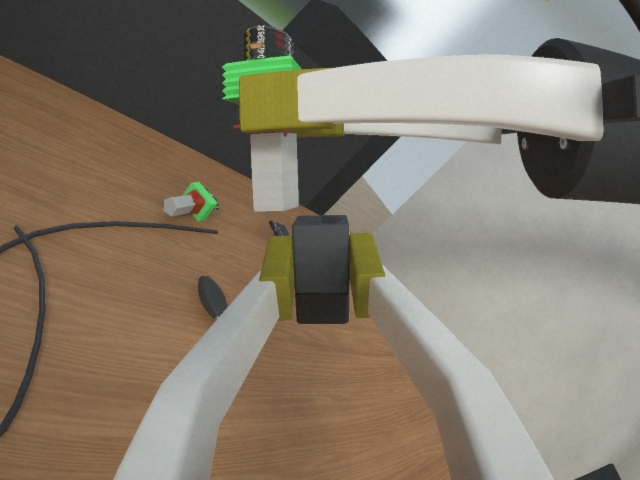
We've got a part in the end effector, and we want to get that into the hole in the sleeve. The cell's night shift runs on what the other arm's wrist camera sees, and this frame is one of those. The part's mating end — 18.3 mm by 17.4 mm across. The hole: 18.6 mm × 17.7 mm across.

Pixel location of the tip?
[274, 208]
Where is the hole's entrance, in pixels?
[321, 219]
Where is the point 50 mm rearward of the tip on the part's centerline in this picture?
[269, 79]
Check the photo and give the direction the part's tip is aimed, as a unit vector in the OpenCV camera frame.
[0.03, 0.97, 0.24]
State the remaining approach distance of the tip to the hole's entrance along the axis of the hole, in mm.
5.6 mm
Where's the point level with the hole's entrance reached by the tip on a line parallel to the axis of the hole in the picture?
[274, 222]
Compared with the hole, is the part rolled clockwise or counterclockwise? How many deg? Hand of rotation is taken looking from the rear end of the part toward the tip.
Clockwise, 6.2°
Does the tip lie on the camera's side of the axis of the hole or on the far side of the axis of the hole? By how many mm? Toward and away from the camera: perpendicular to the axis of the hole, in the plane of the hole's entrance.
Camera's side, 1.9 mm
